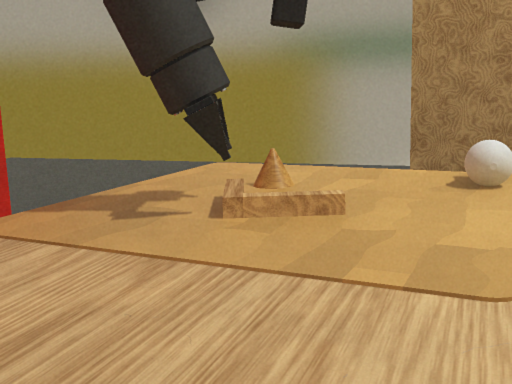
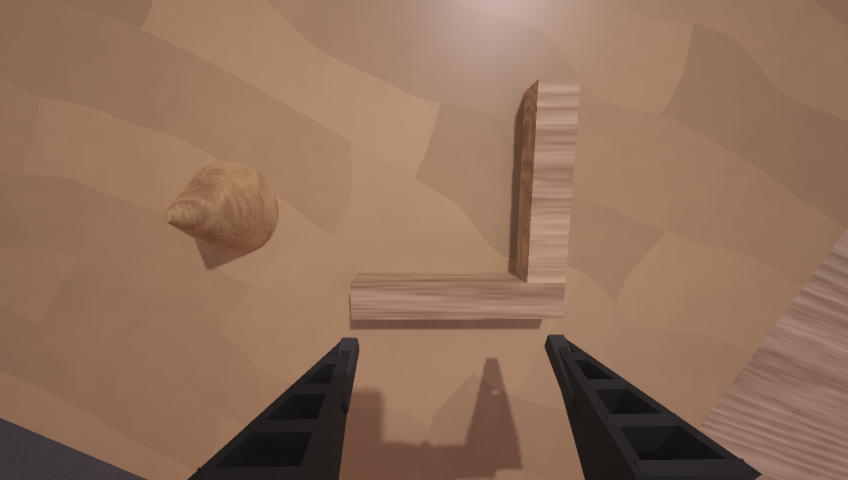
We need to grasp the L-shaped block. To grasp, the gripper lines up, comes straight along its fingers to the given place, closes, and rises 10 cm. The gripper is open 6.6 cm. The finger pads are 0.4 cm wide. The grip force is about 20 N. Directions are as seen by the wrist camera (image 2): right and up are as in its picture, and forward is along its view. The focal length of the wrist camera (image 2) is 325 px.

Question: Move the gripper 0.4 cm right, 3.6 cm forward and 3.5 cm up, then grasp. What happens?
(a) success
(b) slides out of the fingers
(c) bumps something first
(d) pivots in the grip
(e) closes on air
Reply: c
